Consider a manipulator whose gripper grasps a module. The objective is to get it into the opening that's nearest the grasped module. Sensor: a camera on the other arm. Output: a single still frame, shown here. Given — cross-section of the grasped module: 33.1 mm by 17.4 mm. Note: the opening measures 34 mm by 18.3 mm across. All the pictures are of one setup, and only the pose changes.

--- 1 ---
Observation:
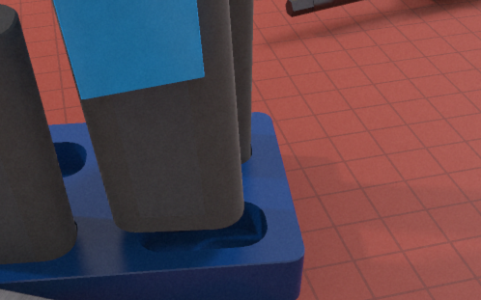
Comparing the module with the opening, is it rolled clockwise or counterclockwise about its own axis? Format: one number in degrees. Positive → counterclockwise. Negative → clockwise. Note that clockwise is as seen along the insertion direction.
-6.9
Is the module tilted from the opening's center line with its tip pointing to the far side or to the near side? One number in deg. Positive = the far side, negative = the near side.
-1.9
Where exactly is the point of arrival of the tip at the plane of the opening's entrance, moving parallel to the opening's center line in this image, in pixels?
[180, 225]

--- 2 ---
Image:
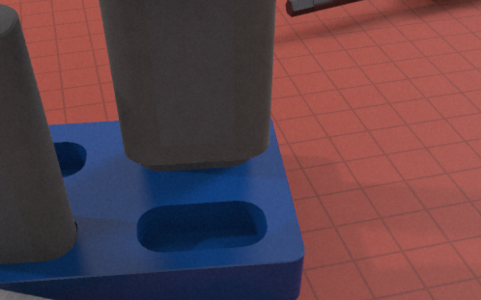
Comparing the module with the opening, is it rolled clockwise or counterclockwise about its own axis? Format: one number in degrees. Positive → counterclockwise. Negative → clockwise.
0.0
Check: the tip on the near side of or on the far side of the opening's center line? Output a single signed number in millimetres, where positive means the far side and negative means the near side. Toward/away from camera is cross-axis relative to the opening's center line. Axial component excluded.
0.0
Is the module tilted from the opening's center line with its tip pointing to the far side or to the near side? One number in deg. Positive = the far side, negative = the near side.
0.0
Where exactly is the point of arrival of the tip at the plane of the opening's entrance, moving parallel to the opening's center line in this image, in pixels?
[201, 225]

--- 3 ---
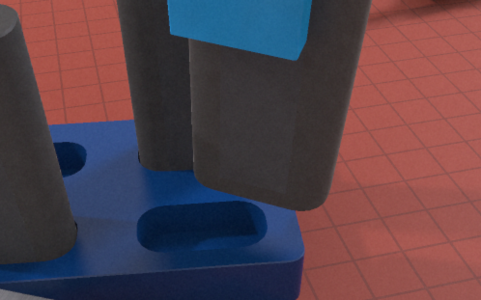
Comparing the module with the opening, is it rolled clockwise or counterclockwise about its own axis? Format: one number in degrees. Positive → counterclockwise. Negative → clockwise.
-24.4
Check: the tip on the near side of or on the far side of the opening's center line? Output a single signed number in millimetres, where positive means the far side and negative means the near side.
0.0
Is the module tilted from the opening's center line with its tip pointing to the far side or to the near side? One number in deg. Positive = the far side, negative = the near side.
6.3
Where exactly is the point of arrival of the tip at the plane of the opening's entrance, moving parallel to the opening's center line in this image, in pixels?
[260, 224]

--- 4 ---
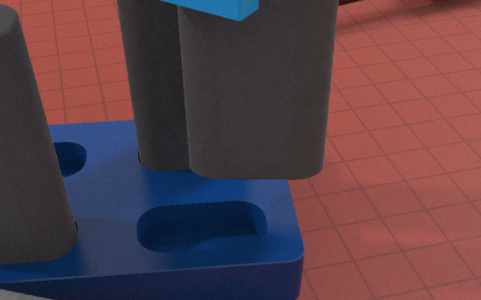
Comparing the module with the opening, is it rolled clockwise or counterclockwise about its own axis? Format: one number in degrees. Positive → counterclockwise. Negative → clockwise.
-8.6
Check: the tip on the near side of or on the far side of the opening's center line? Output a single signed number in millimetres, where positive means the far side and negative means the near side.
6.7
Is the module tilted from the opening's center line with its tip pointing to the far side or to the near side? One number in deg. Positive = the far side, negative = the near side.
-6.3
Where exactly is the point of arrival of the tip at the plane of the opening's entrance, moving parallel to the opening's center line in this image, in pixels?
[254, 208]

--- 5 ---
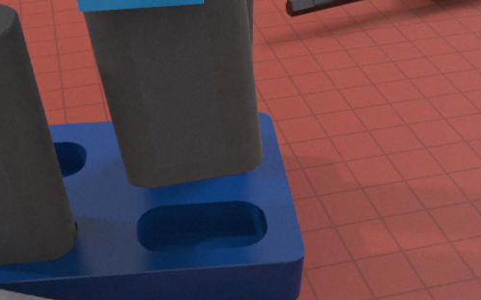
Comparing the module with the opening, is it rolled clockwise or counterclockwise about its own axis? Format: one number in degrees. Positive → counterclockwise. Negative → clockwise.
0.0
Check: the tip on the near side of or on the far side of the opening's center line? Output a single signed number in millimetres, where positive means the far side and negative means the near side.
2.8
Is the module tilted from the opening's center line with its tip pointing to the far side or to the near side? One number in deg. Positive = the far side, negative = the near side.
-10.4
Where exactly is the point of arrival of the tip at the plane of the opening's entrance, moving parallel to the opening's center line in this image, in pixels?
[198, 218]

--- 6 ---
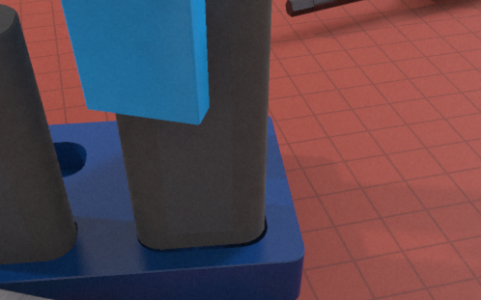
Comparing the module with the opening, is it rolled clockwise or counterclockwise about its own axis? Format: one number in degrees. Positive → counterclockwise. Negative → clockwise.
0.0
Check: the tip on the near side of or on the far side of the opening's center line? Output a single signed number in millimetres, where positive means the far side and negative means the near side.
0.1
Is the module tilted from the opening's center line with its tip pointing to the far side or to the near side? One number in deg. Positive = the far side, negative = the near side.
0.0
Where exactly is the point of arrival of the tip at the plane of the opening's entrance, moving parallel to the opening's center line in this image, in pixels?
[200, 225]
